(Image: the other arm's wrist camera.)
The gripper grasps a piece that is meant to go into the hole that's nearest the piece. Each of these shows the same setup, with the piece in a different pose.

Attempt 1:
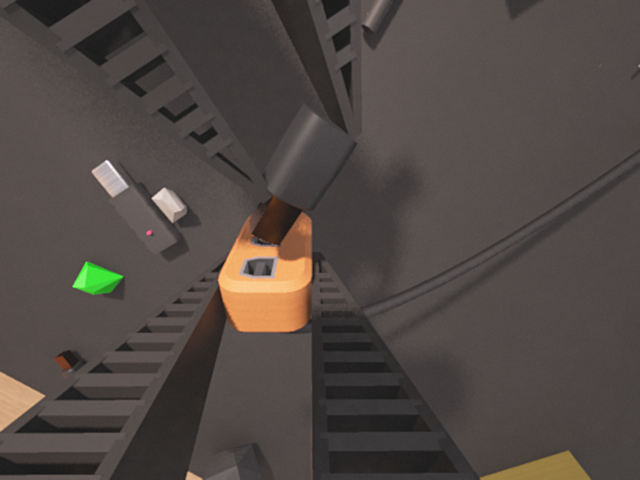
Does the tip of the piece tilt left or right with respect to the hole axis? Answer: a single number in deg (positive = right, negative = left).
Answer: -32

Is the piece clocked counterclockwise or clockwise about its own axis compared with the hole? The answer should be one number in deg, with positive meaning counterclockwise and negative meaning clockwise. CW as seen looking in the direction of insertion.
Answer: +17

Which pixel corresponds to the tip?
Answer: [263, 232]

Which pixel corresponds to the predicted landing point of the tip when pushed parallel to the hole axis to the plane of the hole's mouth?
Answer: [266, 267]

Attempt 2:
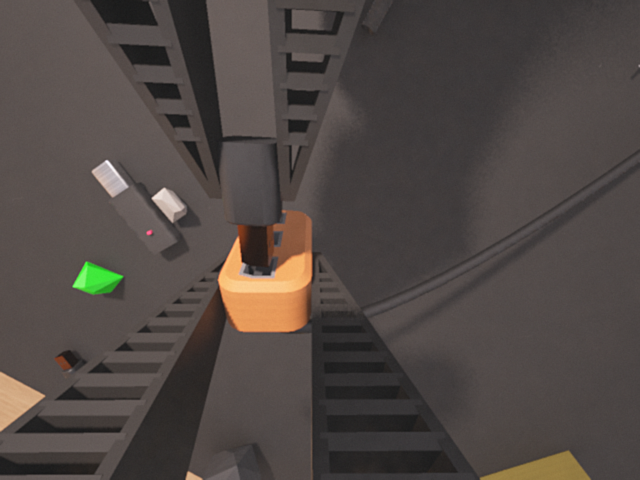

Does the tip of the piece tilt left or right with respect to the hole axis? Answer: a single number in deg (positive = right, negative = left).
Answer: -2

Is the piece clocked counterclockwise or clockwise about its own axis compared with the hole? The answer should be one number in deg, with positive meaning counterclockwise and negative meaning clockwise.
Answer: -3

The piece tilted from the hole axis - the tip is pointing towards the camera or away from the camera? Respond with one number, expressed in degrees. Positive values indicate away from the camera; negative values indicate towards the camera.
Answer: -1

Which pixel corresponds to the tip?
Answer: [257, 258]

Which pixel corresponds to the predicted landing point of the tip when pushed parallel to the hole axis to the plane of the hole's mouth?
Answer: [258, 266]
